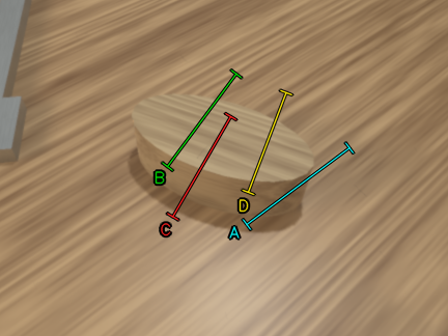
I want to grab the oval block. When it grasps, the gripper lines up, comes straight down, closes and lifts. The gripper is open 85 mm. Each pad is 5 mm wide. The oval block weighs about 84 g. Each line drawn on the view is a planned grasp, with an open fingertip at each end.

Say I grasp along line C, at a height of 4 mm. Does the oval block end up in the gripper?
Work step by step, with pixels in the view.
Open fingertips: (172, 216) and (230, 116)
Way in: clear.
The fingers overlap it by 28 mm from their tips.
Width at the pads: 51 mm
Once gripped, the pads press on it head-on.
Weight: about 84 g
Center of mass: (218, 153), 9 mm horizontally from the middle of where it's gripped
The pads can hold that.
Answer: Yes
